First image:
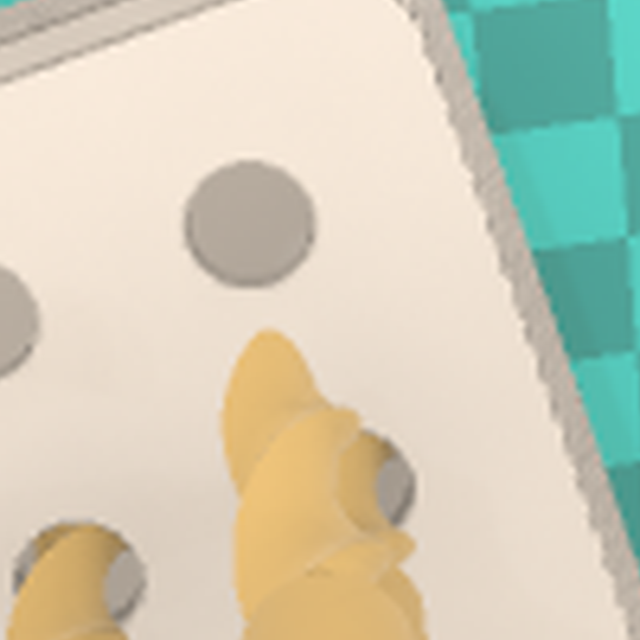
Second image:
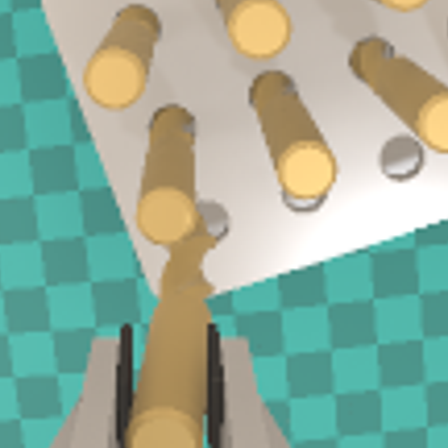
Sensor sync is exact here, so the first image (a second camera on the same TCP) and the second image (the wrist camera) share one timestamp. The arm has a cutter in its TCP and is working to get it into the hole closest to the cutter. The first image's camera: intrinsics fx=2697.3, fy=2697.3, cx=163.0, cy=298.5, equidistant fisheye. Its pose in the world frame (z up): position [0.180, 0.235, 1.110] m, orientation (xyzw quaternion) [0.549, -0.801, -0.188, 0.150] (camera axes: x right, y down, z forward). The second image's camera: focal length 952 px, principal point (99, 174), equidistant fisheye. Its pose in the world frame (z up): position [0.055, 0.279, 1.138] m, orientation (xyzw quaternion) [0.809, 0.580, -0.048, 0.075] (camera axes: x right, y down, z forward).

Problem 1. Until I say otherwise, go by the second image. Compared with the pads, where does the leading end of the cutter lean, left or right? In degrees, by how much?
4° right
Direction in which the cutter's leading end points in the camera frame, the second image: [0.14, -0.27, 0.95]
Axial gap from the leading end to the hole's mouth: 23.3 mm
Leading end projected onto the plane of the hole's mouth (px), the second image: (195, 196)
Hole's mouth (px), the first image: (249, 227)
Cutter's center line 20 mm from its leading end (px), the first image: (299, 473)
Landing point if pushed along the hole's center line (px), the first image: (285, 306)
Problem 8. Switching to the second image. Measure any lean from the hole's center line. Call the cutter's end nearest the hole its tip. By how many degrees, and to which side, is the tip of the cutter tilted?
3° to the right
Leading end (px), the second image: (195, 226)
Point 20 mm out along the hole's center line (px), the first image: (246, 290)
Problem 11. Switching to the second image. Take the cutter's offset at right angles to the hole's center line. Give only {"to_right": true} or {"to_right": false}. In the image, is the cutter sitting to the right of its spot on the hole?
{"to_right": false}
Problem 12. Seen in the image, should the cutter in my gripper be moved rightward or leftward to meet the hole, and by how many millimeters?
Rightward, 2.7 mm
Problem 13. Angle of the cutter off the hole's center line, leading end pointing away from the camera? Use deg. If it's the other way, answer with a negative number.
0
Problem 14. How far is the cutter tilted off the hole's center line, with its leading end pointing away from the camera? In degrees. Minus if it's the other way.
0
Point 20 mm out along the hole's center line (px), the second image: (208, 251)
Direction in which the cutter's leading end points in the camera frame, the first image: [-0.01, -0.28, 0.96]
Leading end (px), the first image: (285, 388)
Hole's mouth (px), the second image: (206, 223)
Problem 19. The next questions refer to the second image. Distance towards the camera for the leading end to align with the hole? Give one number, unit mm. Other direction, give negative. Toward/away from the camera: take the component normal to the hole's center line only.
-7.3
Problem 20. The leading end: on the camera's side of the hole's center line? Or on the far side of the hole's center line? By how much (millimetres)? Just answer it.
7.3 mm to the camera's side
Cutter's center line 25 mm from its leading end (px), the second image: (190, 265)
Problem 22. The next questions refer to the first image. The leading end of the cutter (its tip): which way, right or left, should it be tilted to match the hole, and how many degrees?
Right, 3°
